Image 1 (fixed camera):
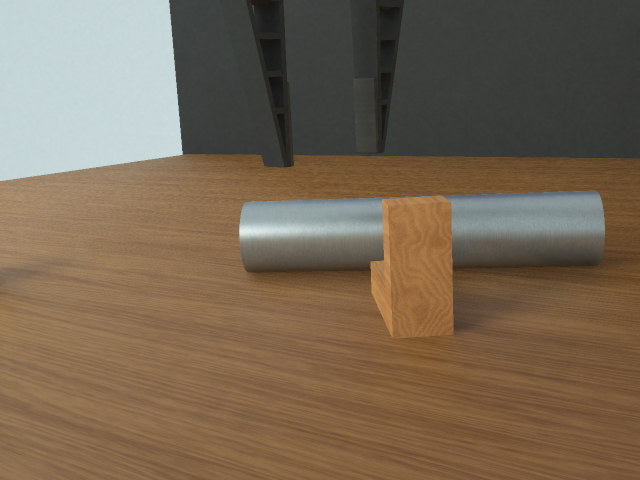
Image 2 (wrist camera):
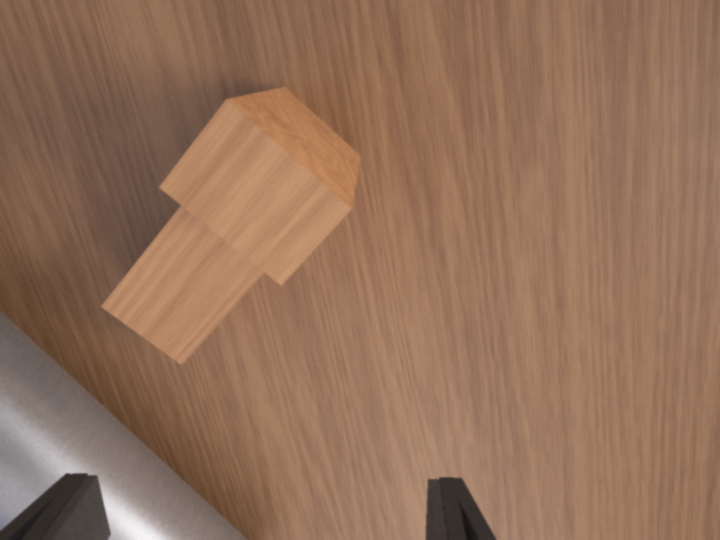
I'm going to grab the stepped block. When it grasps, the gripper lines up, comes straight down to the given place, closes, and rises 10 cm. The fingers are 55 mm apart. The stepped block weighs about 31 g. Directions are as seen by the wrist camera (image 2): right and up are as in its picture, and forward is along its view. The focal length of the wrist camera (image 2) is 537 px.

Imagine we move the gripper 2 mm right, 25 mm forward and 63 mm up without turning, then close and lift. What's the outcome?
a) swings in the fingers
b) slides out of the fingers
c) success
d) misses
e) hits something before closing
c

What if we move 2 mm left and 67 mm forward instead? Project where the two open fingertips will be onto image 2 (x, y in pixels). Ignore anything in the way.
(206, 405) and (392, 407)

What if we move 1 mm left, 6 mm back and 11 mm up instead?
(82, 453) and (426, 456)

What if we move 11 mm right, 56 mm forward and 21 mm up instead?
(239, 339) and (439, 340)
